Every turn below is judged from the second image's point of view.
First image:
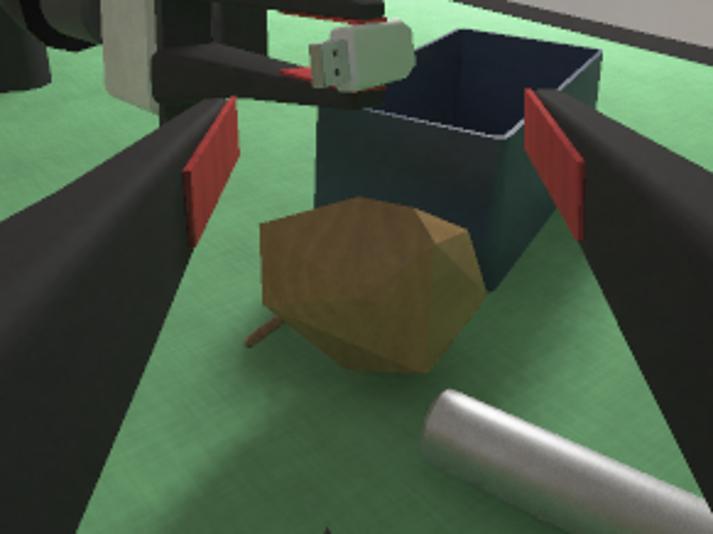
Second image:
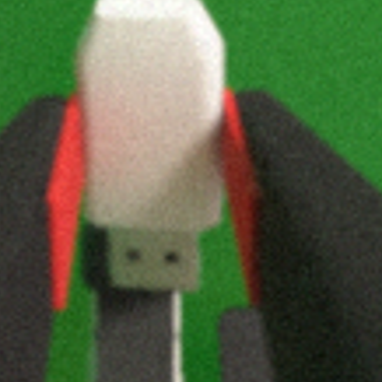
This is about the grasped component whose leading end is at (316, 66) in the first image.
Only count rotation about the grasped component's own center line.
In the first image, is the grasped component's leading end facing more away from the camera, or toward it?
Toward
